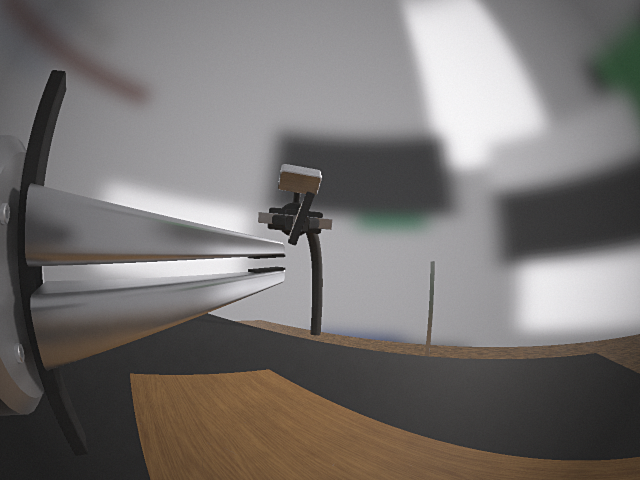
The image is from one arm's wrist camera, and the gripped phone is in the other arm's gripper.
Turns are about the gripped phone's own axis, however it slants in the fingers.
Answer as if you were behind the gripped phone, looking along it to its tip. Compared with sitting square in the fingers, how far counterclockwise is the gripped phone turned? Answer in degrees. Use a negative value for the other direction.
15

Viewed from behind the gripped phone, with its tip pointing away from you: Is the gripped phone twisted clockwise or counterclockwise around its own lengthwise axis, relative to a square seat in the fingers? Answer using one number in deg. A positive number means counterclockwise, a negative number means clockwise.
15

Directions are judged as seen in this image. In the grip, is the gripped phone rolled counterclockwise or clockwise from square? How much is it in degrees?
15 deg clockwise

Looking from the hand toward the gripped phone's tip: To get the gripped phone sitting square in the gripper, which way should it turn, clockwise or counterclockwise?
Clockwise
